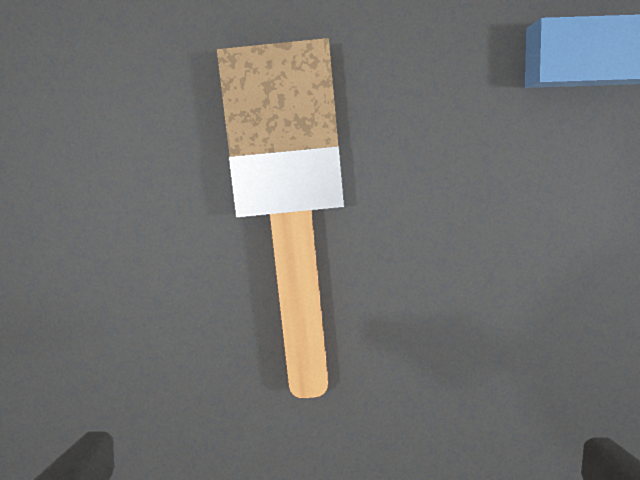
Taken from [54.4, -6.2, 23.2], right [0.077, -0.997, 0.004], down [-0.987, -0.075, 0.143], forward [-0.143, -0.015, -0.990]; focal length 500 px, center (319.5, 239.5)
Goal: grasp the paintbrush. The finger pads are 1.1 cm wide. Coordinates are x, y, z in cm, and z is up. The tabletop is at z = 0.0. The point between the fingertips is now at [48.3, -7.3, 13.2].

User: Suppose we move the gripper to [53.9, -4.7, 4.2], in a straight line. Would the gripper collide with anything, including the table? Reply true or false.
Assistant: false

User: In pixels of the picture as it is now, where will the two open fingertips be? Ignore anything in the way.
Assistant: [144, 176] and [413, 180]

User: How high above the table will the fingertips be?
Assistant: 4.2 cm

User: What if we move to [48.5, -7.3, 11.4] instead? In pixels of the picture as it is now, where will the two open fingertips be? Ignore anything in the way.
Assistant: [142, 406] and [547, 411]
